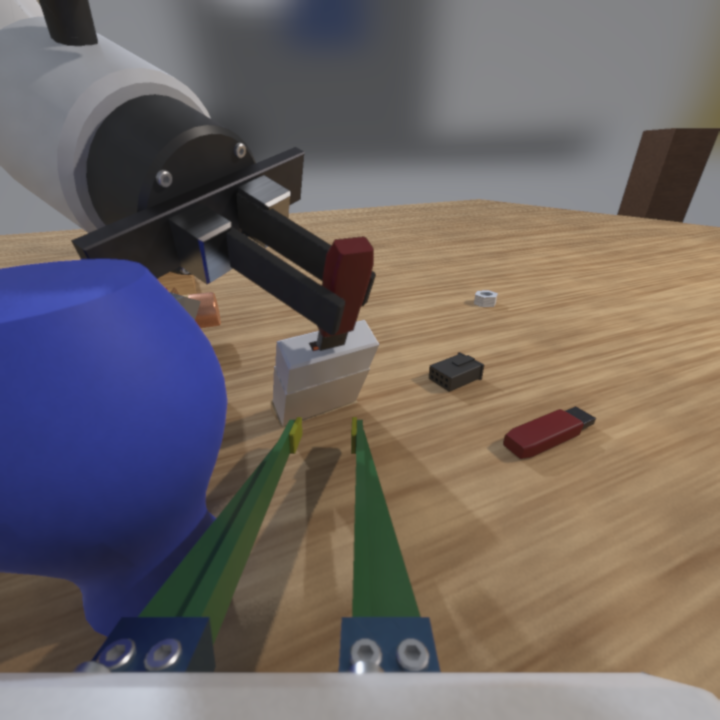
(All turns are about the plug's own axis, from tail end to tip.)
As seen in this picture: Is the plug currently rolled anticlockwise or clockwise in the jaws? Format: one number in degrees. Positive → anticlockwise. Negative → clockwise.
-31
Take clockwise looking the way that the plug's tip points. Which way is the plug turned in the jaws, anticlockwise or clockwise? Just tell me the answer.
clockwise
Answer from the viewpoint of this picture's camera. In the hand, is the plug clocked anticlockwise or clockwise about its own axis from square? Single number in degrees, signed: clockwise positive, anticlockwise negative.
31
